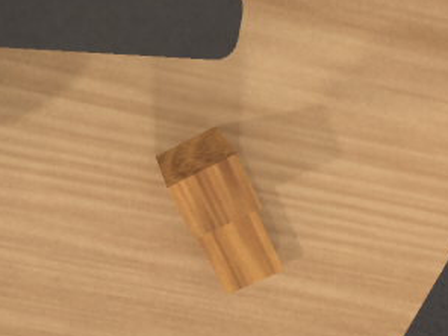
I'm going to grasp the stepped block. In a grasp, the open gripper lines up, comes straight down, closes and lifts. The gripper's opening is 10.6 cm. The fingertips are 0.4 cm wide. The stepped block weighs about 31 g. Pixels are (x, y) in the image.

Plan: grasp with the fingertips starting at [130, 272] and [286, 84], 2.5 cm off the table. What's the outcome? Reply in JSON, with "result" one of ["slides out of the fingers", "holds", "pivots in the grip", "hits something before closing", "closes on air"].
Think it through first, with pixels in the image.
Way in: clear.
The fingers overlap it by 1.4 cm from their tips.
Width at the pads: 3.6 cm
Once gripped, the pads press on it about 15° from head-on.
Weight: about 31 g
Center of mass: [215, 202], 1.7 cm horizontally from the middle of where it's gripped
The pads can hold that.
Answer: {"result": "holds"}
